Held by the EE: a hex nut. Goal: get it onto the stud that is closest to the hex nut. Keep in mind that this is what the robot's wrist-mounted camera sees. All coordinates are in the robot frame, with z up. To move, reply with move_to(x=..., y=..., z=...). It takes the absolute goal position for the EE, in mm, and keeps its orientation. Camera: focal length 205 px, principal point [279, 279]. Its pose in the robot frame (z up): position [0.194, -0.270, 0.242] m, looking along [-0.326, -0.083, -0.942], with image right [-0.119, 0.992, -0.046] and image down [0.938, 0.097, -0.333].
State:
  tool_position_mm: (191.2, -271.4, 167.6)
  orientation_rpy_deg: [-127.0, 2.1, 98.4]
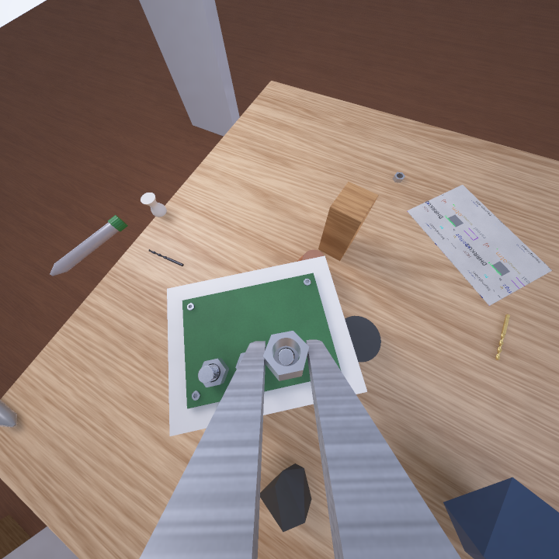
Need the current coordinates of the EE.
(191.2, -271.4, 167.6)
